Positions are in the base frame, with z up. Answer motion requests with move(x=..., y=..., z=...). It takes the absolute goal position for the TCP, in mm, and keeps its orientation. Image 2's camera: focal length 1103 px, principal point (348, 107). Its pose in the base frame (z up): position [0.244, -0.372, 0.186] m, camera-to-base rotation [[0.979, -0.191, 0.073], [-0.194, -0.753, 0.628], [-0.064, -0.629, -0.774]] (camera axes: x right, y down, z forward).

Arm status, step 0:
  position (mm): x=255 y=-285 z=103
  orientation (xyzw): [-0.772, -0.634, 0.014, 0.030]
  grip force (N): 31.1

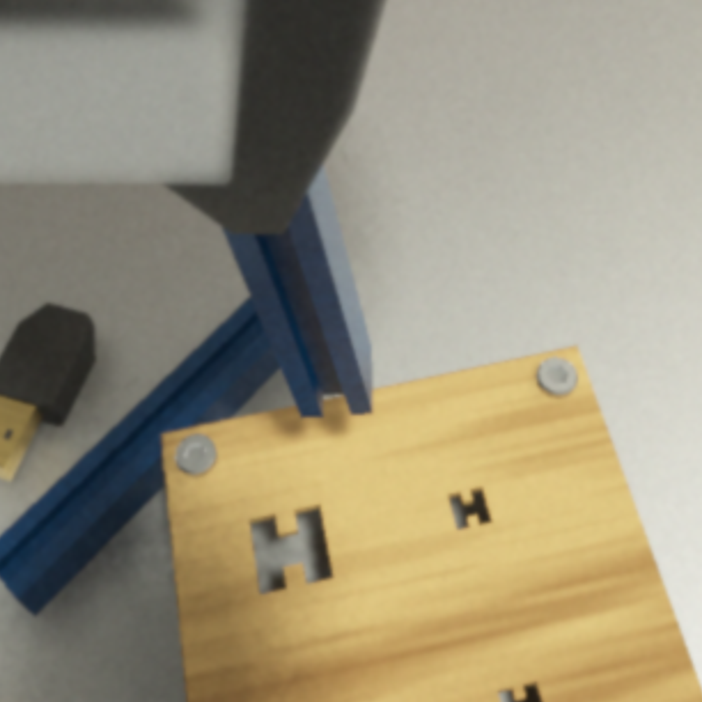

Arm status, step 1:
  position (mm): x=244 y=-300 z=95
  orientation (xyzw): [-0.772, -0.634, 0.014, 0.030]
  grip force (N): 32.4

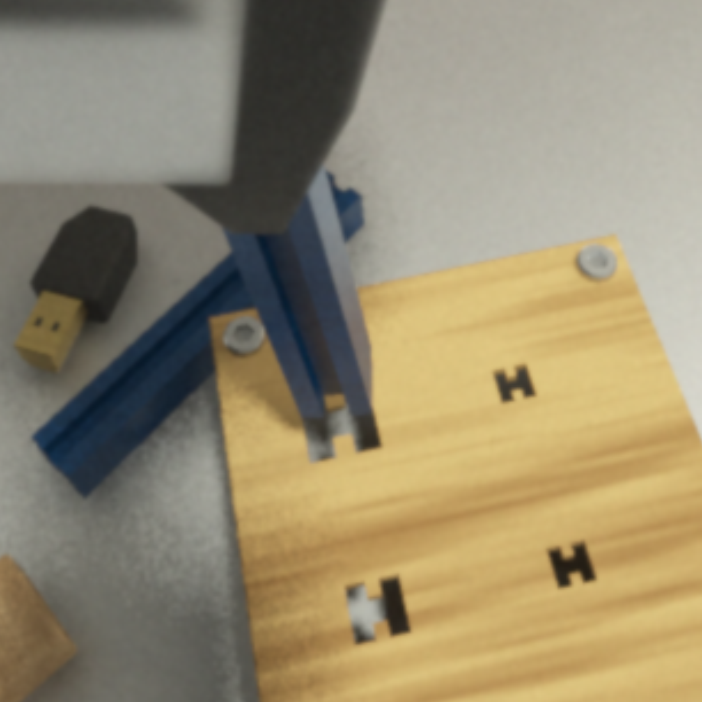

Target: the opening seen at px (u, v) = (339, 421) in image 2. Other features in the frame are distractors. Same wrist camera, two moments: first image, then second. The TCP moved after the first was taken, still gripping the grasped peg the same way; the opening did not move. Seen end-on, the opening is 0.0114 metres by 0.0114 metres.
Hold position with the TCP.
move(x=244, y=-300, z=95)
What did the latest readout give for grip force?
32.4 N
